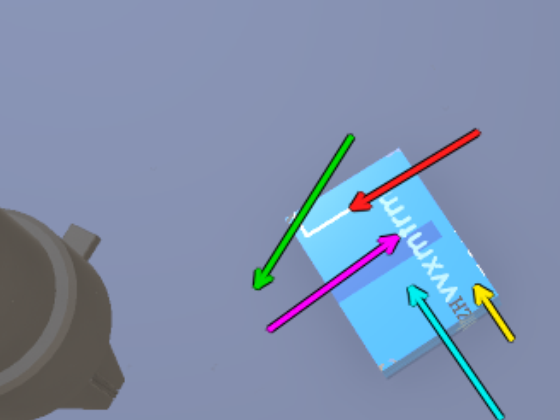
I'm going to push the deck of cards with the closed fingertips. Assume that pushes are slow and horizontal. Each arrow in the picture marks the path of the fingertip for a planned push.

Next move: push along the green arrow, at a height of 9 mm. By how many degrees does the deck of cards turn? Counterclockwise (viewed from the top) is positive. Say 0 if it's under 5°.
20
